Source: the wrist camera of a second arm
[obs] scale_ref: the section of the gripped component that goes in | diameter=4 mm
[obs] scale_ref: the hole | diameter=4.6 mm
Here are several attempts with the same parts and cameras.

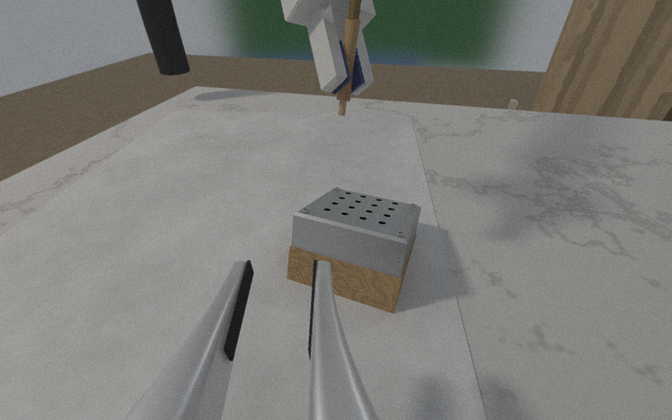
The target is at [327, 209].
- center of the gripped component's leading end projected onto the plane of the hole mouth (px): [331, 211]

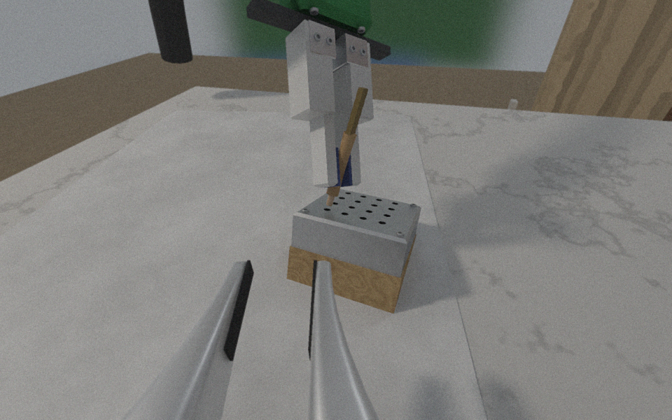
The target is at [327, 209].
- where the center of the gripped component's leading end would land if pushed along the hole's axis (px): [328, 210]

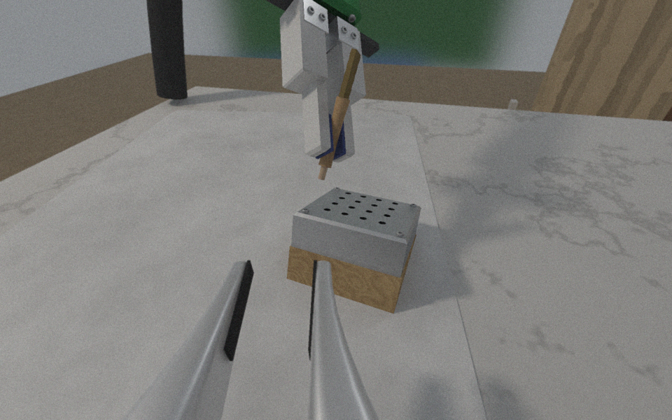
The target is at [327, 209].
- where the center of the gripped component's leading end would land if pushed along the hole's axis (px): [318, 213]

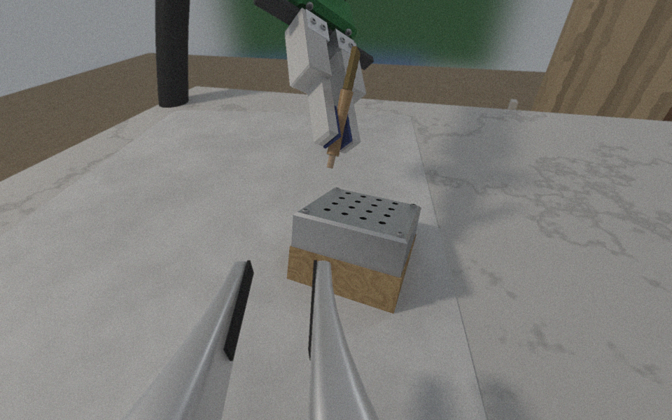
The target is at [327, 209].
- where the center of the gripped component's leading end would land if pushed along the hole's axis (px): [325, 208]

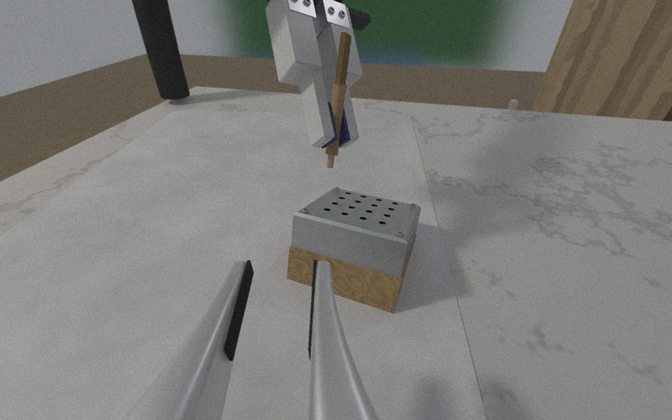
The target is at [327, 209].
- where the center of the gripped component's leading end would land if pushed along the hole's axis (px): [325, 209]

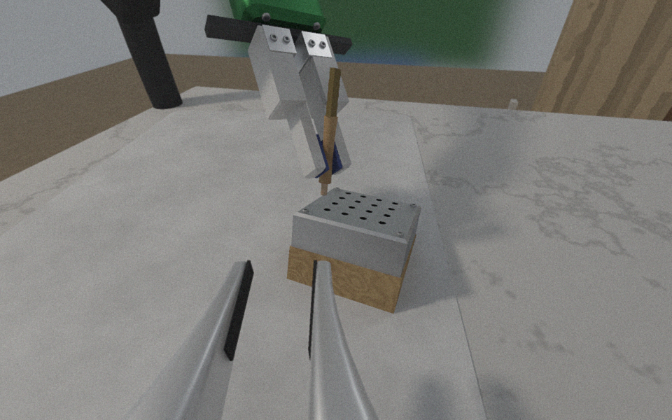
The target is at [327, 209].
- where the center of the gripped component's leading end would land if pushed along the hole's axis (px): [322, 210]

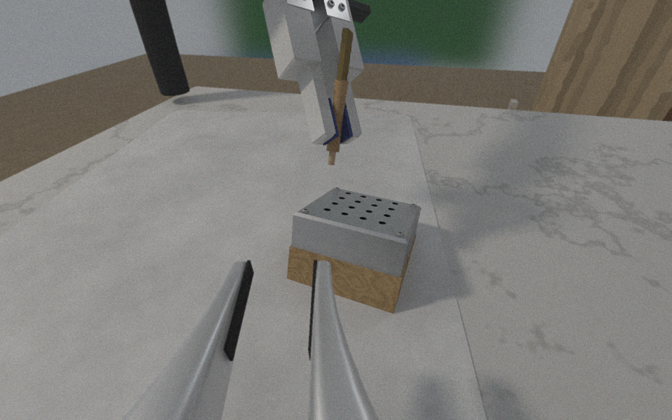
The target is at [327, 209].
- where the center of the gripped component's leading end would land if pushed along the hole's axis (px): [326, 211]

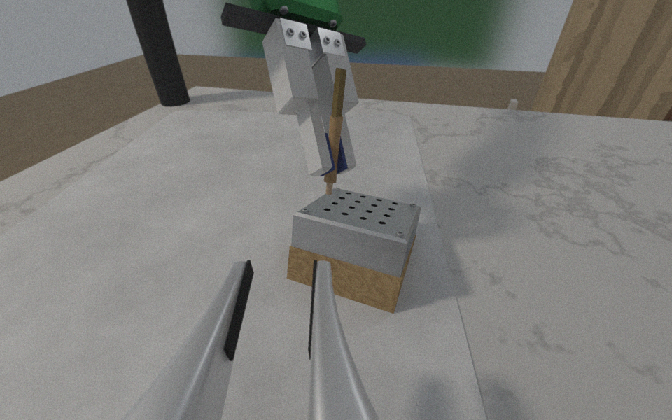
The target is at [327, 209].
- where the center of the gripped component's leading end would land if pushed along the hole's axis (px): [327, 209]
